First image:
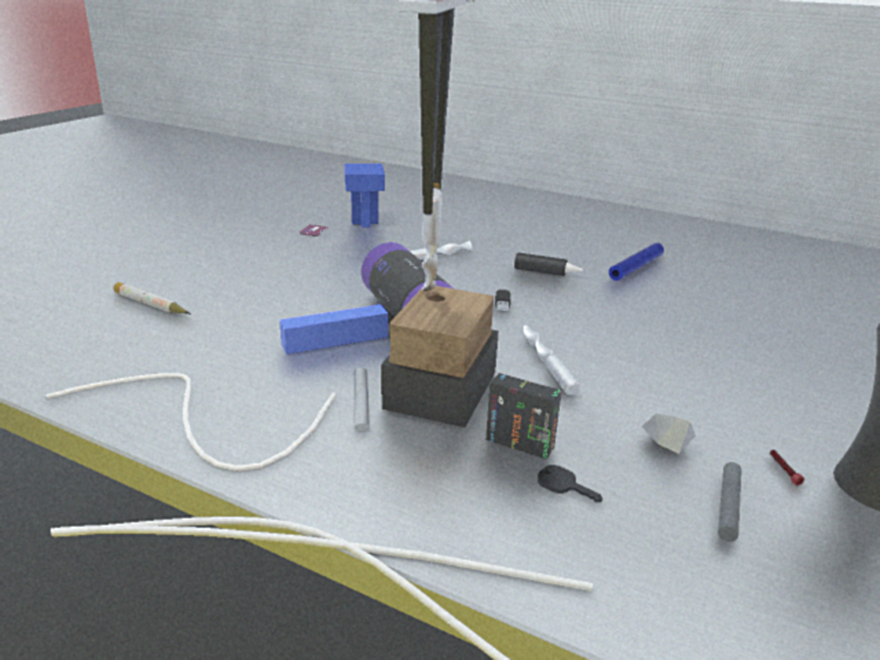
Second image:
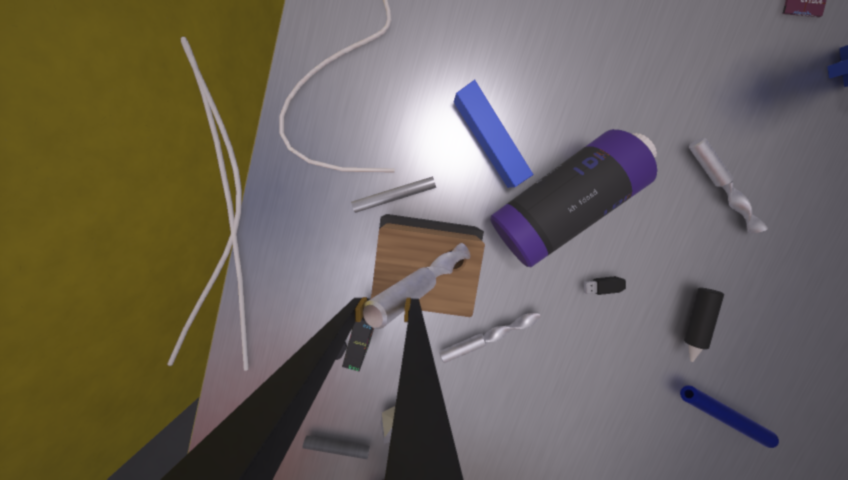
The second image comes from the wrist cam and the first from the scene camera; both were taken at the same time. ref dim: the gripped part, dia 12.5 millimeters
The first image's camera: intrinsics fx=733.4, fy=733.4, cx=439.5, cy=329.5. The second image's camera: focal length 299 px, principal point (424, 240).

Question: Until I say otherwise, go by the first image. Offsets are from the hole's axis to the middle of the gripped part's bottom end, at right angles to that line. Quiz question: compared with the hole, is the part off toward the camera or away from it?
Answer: Away from it

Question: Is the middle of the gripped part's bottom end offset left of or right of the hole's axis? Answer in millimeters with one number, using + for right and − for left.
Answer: -6.0

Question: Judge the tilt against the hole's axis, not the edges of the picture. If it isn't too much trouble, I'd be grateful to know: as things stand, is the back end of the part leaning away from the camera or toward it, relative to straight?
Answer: Toward

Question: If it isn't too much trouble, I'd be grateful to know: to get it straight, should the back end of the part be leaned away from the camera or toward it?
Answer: Away
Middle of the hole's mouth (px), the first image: (436, 296)
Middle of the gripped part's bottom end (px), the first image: (428, 287)
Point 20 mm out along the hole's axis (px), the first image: (437, 272)
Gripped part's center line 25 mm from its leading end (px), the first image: (429, 267)
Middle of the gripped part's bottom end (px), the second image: (464, 250)
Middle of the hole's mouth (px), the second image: (454, 260)
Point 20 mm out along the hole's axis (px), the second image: (457, 266)
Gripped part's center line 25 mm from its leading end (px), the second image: (450, 261)
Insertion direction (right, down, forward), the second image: [0.01, -0.15, 0.99]
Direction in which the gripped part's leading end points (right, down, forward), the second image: [0.48, -0.23, 0.85]
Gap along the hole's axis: 3.7 mm
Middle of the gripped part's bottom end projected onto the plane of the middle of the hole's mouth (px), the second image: (464, 249)
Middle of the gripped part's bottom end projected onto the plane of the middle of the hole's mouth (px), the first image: (428, 292)

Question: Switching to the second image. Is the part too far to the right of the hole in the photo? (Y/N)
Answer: Y

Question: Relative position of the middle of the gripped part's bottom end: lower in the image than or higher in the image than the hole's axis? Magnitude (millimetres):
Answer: 7.4 mm higher

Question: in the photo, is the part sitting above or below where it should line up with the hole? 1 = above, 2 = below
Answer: 1
